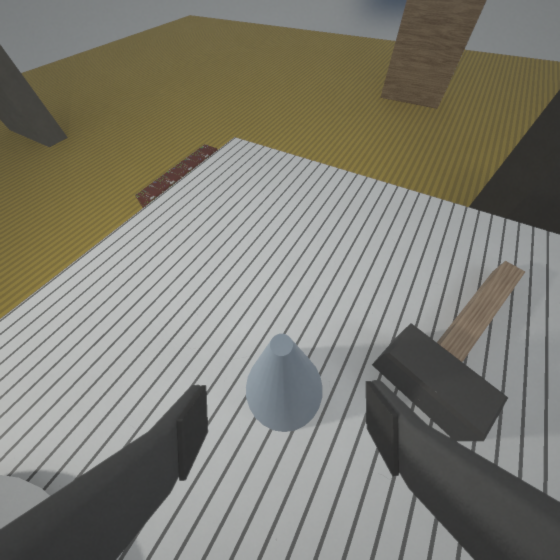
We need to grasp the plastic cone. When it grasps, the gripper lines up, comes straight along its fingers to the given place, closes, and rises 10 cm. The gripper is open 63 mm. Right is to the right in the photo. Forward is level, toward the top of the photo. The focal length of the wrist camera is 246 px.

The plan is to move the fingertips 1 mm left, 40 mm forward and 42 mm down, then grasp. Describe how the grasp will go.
It's held firmly, and lifts cleanly.
